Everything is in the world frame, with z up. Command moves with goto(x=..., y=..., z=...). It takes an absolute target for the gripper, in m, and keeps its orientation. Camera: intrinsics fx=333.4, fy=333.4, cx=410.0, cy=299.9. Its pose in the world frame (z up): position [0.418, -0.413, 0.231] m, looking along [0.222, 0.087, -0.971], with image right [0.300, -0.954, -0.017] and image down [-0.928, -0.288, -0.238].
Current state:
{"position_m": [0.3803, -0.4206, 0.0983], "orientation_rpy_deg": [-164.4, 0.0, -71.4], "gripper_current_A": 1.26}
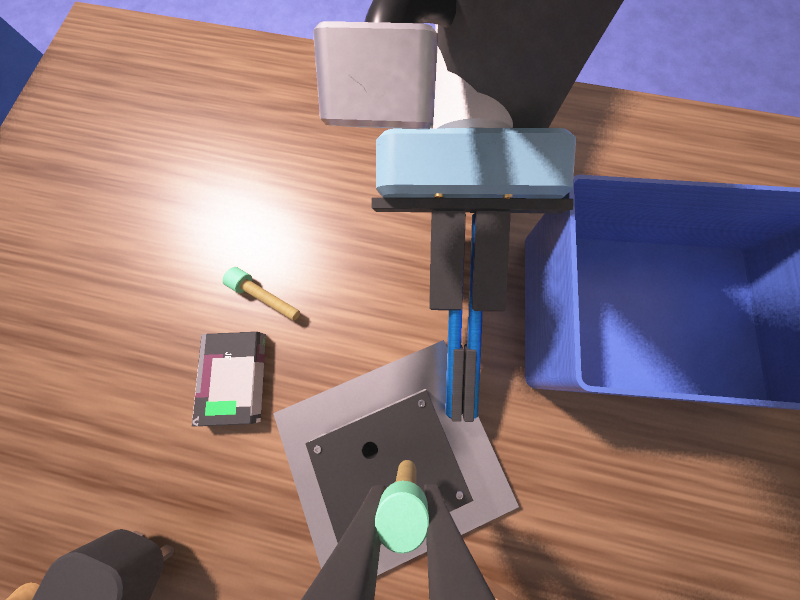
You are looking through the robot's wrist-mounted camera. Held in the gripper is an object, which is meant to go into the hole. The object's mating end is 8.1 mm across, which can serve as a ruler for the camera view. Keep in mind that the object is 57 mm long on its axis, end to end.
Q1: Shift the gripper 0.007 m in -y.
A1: goto(x=0.3803, y=-0.4276, z=0.0983)

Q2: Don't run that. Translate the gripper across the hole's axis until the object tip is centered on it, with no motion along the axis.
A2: goto(x=0.3762, y=-0.4000, z=0.0983)
